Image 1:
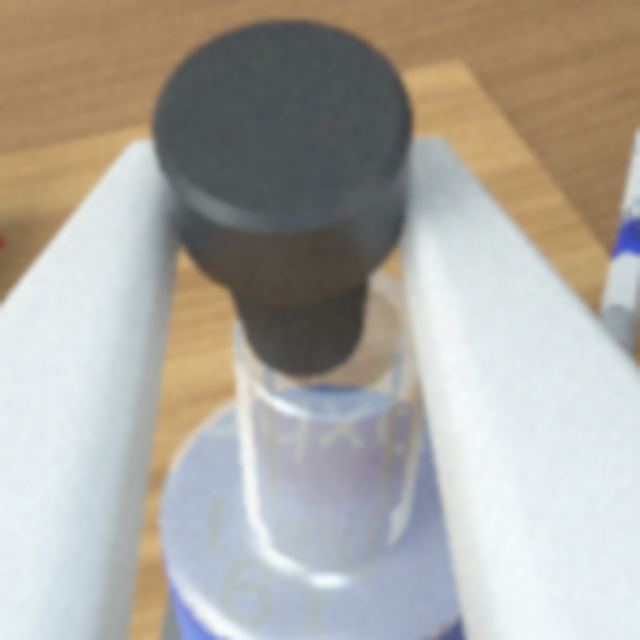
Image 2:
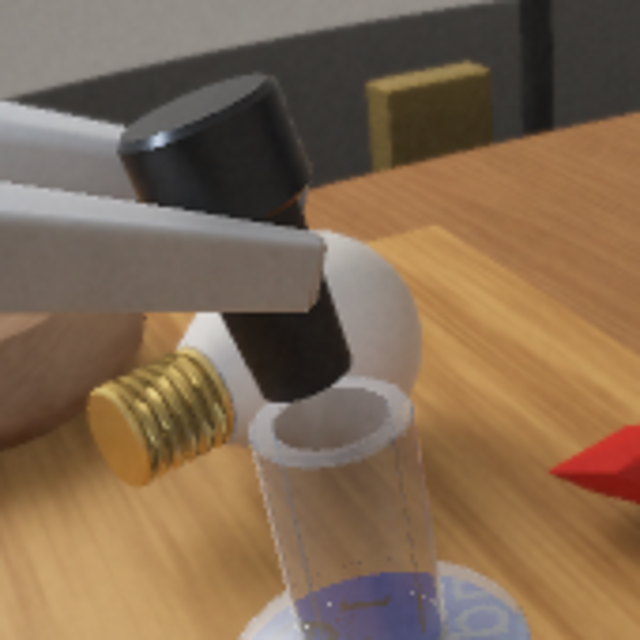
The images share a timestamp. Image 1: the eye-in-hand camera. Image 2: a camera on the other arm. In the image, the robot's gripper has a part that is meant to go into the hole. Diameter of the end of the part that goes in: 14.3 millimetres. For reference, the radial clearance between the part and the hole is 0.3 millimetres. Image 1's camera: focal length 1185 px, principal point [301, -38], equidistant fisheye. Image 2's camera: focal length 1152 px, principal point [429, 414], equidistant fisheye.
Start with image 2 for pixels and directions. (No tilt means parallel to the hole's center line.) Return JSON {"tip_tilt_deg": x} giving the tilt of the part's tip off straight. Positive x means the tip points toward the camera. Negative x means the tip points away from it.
{"tip_tilt_deg": 3}
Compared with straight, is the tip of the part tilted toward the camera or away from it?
The tip is tilted 3° toward the camera.
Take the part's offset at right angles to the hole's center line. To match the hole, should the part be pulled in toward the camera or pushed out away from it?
Pulled in
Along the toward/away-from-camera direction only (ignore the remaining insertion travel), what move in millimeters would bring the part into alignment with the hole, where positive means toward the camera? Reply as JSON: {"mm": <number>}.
{"mm": 3.2}
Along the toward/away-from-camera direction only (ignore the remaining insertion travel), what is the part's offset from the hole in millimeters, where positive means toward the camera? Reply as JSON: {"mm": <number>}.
{"mm": -3.2}
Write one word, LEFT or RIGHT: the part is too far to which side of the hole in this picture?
LEFT
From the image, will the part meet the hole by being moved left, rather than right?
No
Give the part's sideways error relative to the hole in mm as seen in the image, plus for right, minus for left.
-1.9 mm
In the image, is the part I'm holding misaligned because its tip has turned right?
Yes
